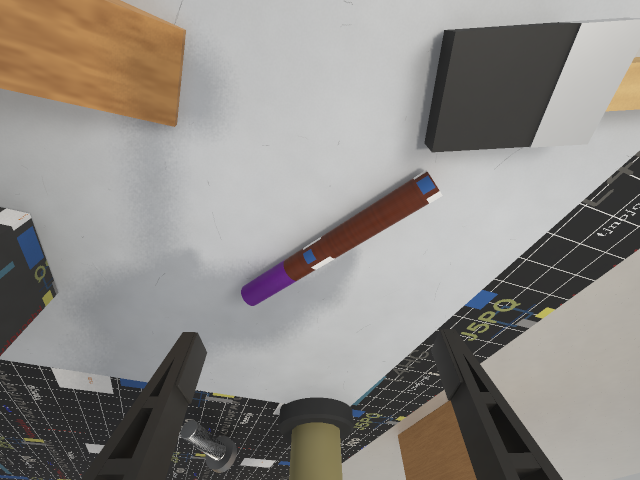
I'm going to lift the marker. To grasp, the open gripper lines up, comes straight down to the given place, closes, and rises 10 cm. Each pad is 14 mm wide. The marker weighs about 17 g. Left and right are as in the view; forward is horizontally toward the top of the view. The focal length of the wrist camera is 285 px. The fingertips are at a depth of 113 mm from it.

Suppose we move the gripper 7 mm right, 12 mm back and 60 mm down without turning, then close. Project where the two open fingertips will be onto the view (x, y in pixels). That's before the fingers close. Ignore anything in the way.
[251, 261] and [407, 259]

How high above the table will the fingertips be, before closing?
18 mm

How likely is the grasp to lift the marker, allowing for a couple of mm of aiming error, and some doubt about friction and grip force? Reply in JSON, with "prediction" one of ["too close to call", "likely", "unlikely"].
{"prediction": "unlikely"}
